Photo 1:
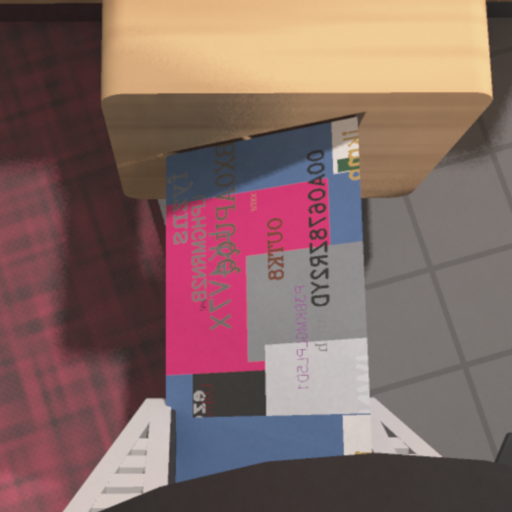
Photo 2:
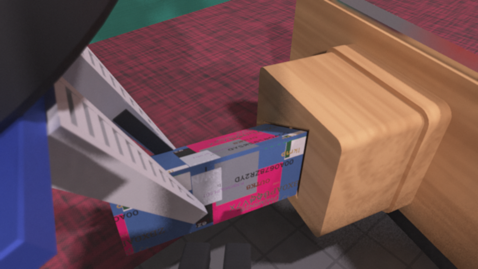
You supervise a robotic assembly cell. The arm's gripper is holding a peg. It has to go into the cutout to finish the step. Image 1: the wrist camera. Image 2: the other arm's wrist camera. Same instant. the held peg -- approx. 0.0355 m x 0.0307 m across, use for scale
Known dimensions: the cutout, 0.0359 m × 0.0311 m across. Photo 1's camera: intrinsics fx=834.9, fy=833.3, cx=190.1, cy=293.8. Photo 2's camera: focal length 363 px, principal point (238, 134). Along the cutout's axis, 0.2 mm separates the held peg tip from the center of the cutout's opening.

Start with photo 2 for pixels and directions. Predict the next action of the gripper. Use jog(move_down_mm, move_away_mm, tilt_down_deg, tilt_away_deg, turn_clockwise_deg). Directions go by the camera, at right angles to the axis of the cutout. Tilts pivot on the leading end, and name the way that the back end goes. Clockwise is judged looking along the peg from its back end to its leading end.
jog(0.0, 0.1, 0, 0, 0)
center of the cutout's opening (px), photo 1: (280, 154)
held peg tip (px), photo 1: (280, 155)
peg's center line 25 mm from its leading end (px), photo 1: (284, 293)
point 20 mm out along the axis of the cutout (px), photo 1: (283, 264)
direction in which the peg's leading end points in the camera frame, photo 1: [-0.01, -0.98, 0.18]
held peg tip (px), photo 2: (288, 150)
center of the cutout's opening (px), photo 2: (288, 150)
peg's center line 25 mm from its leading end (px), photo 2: (235, 166)
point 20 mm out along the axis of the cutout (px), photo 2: (246, 163)
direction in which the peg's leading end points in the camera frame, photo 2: [0.91, -0.26, 0.33]
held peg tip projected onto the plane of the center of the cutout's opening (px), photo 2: (288, 150)
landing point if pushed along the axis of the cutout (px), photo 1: (280, 154)
